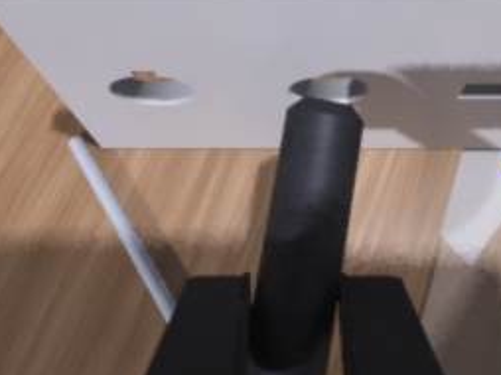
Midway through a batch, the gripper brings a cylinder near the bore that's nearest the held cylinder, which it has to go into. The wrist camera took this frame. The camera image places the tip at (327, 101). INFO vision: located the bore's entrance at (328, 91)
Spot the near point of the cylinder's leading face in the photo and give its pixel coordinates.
(326, 99)
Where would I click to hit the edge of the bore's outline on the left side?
(290, 91)
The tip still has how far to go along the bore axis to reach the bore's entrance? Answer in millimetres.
4.4 mm
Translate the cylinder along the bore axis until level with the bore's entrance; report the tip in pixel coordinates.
(326, 70)
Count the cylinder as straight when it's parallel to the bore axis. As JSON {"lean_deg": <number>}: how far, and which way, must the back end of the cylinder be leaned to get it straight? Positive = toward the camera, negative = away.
{"lean_deg": 15}
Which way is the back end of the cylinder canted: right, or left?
It's canted left.
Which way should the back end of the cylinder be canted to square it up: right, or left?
It should be canted right.
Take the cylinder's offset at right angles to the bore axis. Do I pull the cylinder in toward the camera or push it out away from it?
Push it out away from the camera, 8.5 mm.
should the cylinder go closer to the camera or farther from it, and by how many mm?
farther from the camera, 8.5 mm
